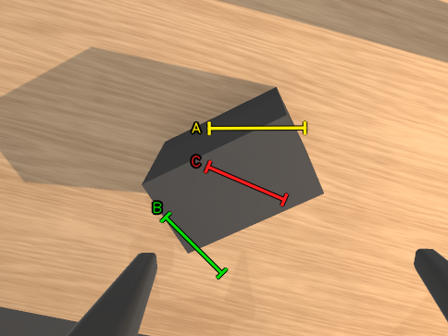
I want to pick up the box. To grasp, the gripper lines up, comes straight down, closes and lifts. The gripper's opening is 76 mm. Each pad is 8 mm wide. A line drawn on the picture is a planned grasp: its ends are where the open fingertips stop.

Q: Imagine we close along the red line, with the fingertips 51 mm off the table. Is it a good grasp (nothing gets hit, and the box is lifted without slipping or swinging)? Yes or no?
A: No
